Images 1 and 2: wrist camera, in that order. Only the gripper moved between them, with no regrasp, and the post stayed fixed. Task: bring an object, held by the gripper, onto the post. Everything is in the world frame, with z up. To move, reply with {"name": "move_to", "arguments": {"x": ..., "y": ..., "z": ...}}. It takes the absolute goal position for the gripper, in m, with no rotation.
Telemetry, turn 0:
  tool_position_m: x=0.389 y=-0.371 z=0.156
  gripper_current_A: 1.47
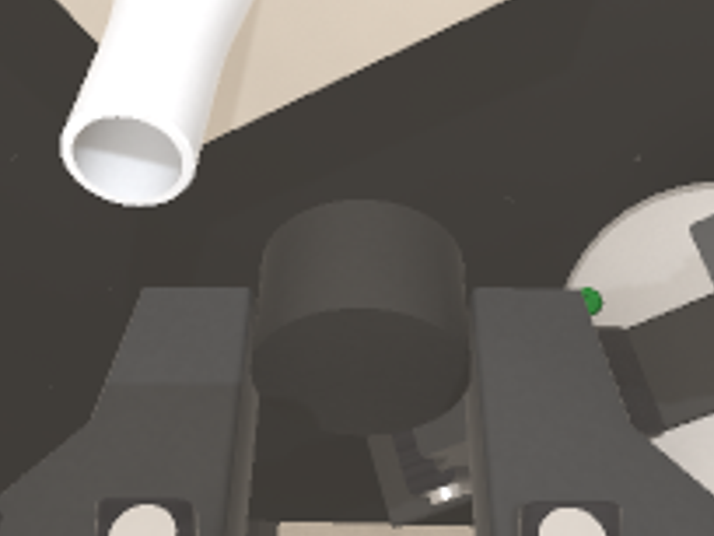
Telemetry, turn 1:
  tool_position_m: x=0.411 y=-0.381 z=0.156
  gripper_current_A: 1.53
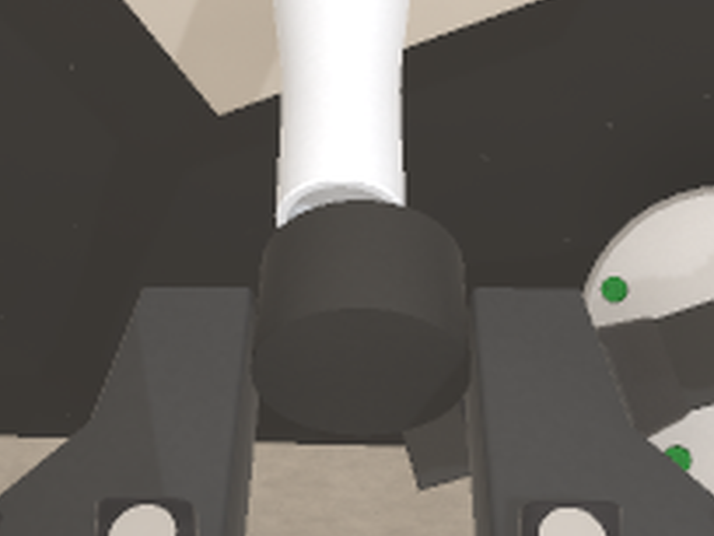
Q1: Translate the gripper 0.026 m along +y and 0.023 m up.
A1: {"name": "move_to", "arguments": {"x": 0.411, "y": -0.355, "z": 0.179}}
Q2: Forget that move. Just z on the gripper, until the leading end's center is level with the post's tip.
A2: {"name": "move_to", "arguments": {"x": 0.411, "y": -0.381, "z": 0.149}}
